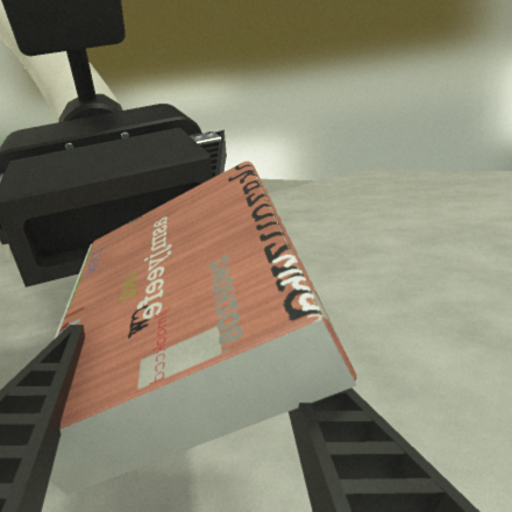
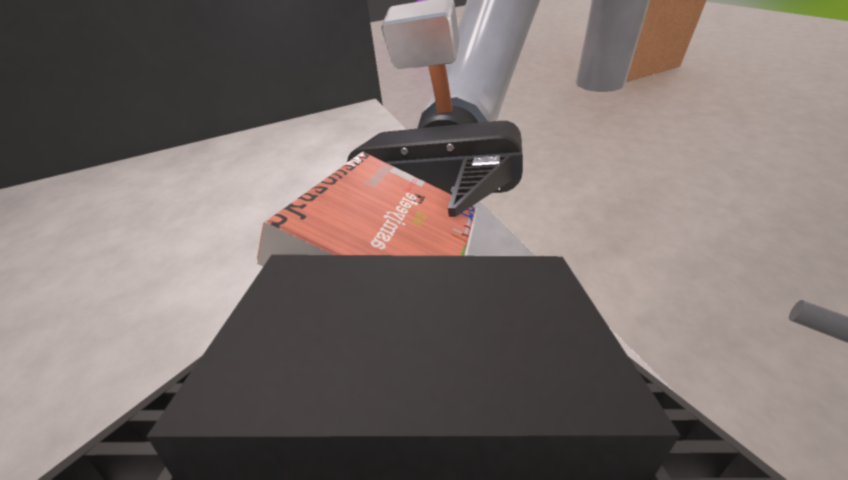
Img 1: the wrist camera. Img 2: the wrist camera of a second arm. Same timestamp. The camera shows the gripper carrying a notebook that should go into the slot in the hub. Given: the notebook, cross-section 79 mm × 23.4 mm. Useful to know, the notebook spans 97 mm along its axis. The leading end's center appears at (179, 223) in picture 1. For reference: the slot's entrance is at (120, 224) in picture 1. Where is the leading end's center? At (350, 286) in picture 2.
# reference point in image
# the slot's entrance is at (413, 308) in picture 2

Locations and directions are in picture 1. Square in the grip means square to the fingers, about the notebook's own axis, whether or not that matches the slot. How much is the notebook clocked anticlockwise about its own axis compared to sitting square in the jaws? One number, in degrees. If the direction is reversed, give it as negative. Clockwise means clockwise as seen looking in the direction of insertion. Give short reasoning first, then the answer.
Across its leading end, its midline runs from (105, 261) to (260, 181)
Square in the fingers, that would run from (89, 222) to (268, 223)
So it's rolled about 30° anticlockwise
Answer: 30

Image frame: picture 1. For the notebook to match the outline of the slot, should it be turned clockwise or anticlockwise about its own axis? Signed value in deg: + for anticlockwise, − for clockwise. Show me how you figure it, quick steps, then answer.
Across its leading end, its midline runs from (105, 261) to (260, 181)
Matched to the slot, that would run from (91, 234) to (269, 211)
So it's rolled about 22° anticlockwise
Answer: -22

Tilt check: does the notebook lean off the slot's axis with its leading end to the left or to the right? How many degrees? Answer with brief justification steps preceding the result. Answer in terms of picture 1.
Leading end at (179, 223)
50 mm back along its center line: (179, 292)
If it were straight, that would be at (214, 285)
The difference has a component of 34.9 px to the left
At about 3.04 px/mm, that's 34.9 / 3.04 = 11.5 mm
Its back end leans asin(11.5 / 50) = 13° that way, so its leading end points to the right
Answer: Right, 13°
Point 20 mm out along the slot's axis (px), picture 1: (125, 244)
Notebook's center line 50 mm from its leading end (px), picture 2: (389, 228)
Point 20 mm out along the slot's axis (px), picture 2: (414, 275)
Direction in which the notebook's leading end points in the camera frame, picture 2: [-0.22, 0.48, -0.85]
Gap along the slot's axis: 12.3 mm
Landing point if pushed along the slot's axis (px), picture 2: (344, 308)
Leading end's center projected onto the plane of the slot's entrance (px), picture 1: (173, 212)

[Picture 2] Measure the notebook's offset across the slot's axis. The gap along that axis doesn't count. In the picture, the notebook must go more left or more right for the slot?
More right

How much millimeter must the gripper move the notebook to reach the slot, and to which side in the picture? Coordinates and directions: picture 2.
24.3 mm to the right
